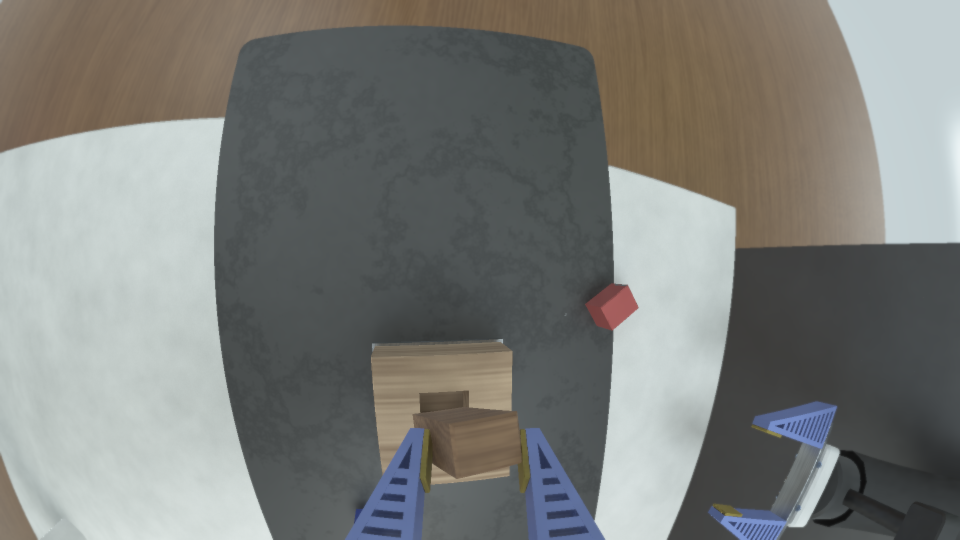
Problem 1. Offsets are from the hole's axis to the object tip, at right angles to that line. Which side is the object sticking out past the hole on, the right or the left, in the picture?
left
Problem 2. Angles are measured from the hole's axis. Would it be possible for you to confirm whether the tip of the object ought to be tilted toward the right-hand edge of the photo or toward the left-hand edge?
It ought to be tilted toward the right-hand edge.
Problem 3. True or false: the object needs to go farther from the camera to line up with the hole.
True
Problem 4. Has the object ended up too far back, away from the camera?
No
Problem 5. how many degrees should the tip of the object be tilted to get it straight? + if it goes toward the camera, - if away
+17°
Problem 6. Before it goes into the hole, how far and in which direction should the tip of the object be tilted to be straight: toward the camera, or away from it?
17° toward the camera
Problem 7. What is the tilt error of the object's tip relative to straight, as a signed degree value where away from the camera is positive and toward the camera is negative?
+17°
